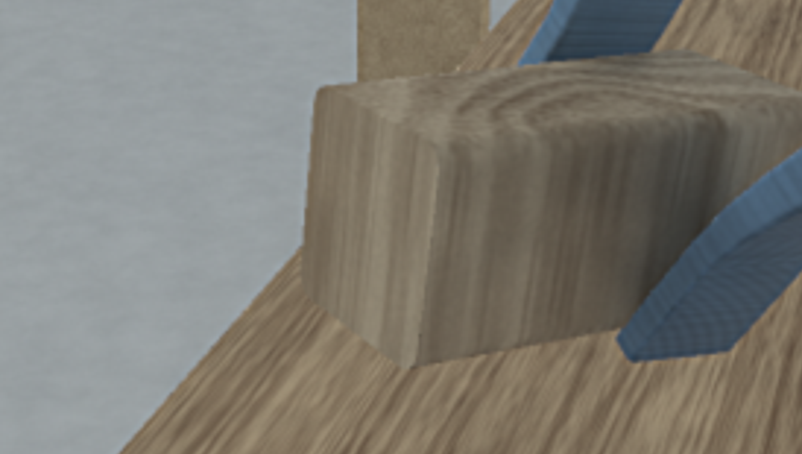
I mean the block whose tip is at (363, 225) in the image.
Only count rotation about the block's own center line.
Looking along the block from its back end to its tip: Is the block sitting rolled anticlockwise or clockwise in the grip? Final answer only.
Clockwise
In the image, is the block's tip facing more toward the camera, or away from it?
Toward
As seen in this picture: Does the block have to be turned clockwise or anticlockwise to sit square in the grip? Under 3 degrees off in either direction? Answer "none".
Clockwise
